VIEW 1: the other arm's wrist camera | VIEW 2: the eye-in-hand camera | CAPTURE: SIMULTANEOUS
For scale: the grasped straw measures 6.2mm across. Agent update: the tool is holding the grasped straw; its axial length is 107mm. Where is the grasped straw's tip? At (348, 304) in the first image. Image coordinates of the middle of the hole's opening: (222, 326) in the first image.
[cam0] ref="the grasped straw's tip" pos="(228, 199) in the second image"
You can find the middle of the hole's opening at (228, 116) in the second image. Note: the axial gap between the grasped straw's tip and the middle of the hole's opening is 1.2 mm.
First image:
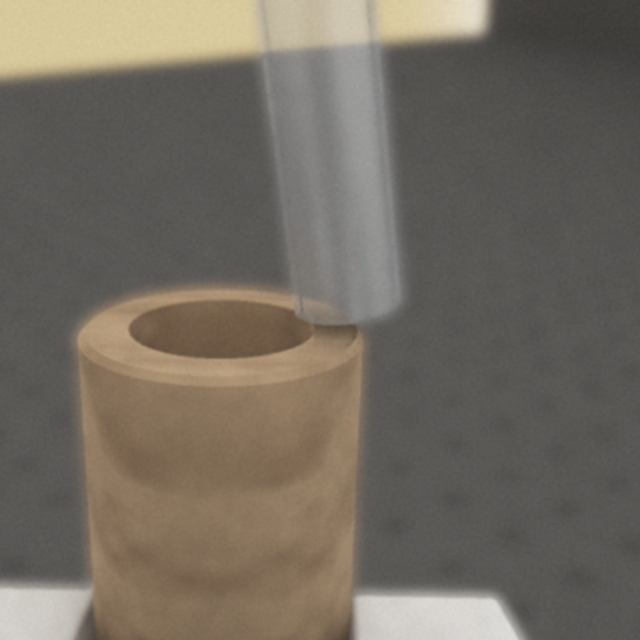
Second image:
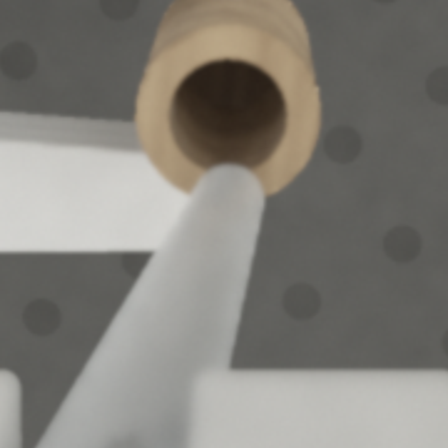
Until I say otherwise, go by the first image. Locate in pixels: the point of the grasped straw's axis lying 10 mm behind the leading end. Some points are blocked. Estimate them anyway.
(329, 131)
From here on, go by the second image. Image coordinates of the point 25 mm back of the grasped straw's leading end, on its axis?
(213, 237)
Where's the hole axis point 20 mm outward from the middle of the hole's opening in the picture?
(225, 170)
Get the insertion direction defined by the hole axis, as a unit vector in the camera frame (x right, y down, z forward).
[-0.06, -0.15, 0.99]
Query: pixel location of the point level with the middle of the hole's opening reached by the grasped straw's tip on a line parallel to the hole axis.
(228, 196)
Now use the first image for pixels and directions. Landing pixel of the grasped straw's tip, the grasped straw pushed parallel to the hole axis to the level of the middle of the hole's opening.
(347, 325)
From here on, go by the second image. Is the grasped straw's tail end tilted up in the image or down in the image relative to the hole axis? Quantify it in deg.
8 degrees up
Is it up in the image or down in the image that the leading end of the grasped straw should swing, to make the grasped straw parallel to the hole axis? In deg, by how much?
8 degrees up
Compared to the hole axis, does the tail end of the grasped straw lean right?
No
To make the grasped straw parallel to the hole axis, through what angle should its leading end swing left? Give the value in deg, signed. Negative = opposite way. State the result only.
2
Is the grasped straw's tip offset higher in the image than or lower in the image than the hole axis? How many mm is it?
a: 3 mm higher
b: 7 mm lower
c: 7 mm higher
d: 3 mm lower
b
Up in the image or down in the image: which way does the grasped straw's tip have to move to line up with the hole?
Up
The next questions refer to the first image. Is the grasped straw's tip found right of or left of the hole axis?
Right
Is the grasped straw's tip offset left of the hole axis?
No
